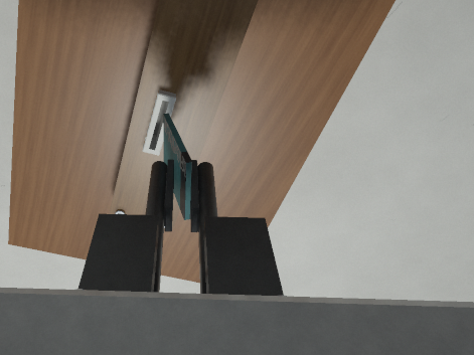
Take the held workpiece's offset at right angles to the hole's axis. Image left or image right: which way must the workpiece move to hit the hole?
Image left
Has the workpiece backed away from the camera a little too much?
No
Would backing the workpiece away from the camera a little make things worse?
No
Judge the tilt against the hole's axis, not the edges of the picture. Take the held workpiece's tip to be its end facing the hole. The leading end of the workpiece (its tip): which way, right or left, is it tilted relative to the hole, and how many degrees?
Left, 15.4°
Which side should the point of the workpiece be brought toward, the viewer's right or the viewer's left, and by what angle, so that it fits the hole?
The viewer's right, 15.4°
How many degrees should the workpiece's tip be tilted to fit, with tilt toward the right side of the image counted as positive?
15.4°
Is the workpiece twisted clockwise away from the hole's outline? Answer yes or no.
No
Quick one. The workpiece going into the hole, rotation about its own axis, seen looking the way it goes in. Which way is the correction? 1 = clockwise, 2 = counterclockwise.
1
